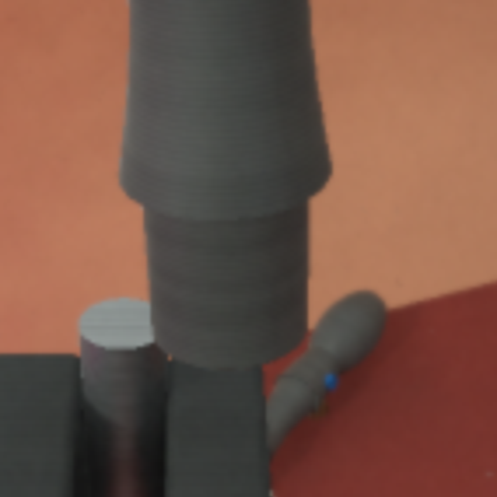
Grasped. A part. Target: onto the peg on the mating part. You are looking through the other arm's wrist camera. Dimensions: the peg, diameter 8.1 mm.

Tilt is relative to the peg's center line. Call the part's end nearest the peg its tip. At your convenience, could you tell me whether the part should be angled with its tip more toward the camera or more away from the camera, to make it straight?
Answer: Away

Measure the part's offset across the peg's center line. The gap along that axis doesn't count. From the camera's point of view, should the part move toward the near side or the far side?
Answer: Toward the far side.

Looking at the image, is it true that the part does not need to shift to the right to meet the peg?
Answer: Yes

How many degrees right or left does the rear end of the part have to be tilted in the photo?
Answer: 3° right.

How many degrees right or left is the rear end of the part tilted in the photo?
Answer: 3° left.
